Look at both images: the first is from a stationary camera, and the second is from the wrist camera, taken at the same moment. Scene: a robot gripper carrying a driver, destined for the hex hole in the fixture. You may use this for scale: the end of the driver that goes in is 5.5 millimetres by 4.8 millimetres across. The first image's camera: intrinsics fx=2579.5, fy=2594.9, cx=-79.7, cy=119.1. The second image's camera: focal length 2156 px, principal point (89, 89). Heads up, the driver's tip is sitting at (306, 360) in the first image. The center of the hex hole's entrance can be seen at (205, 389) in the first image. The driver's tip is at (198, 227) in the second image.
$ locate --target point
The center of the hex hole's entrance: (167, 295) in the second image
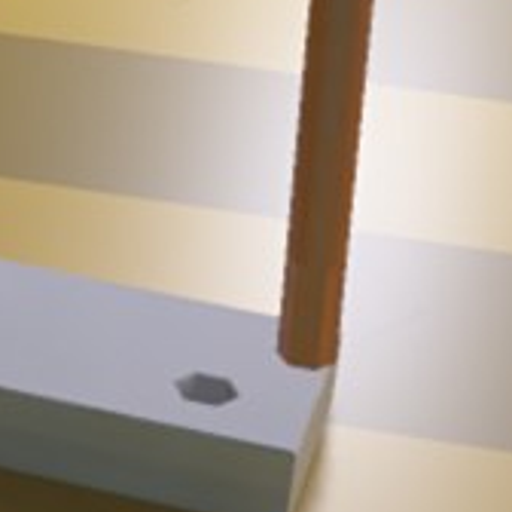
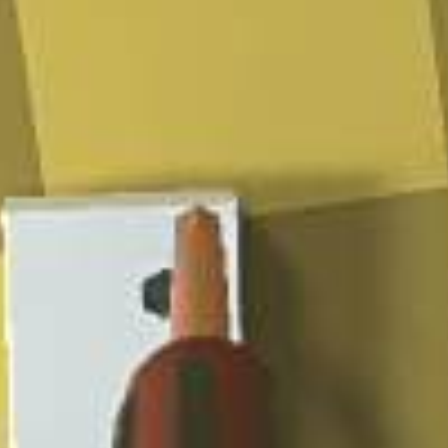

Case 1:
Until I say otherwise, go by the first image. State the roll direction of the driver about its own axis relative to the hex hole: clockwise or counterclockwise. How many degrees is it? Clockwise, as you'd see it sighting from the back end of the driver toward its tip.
0°
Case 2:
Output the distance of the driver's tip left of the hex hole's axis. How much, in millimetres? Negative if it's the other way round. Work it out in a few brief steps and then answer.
Tip at (306, 360), hex hole at (205, 389)
Gap along the axis ≈ 6.7 mm
Pushed straight in, it lands at (296, 425)
Its miss has a component of 94.8 px right
Scale that way ≈ 10.96 px/mm
Offset = 94.8 / 10.96 = 8.6 mm
Answer: -8.6
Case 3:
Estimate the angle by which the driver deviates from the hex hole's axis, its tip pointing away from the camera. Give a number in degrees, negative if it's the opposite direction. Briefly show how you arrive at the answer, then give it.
If it were straight, the driver would be seen about 63° from end-on
It's seen about 67° from end-on
Its back end leans 67 - 63 = 4° away from the camera, so its tip points toward the camera
Answer: -4
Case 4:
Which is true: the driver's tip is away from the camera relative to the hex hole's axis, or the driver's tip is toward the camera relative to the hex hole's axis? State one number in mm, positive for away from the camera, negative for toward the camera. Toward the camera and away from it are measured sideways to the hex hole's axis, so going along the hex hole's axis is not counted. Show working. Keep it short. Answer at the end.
The first image: tip at (306, 360), hex hole at (205, 389)
The second image: tip at (198, 227), hex hole at (167, 295)
Let g be the gap along the axis, d the offset away from the first image's camera, and s the offset to the right in the first image
s ≈ 8.7 mm
In the first image it looks 3.8 mm out along the axis: 0.88 g + 0.47 d - 0.01 s = 3.8
In the second image it looks 4.8 mm across the axis (right is positive): -1.0 d + 0.06 s = 4.8
Solving: g = 6.7 mm, d = -4.3 mm
Answer: -4.3
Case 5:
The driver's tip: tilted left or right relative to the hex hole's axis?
right
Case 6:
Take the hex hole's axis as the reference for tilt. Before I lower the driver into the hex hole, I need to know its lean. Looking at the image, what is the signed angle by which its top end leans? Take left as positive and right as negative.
2°
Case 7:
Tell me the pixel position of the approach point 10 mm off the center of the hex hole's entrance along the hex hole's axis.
(218, 292)
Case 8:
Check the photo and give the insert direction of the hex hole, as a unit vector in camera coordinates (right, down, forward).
[-0.07, 0.92, 0.39]
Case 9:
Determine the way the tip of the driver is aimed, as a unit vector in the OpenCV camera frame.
[-0.04, 0.95, 0.32]
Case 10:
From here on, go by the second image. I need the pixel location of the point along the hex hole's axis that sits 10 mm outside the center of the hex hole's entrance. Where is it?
(173, 319)
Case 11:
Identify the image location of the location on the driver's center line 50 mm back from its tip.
(202, 390)
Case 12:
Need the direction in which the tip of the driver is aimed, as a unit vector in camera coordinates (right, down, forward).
[0.04, -0.21, 0.98]
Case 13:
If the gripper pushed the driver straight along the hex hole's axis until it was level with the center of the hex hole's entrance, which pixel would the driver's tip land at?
(193, 214)
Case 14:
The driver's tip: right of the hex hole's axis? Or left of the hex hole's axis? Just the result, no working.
right
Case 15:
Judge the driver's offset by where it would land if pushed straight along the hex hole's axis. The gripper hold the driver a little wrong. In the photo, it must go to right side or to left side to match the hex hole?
Left side
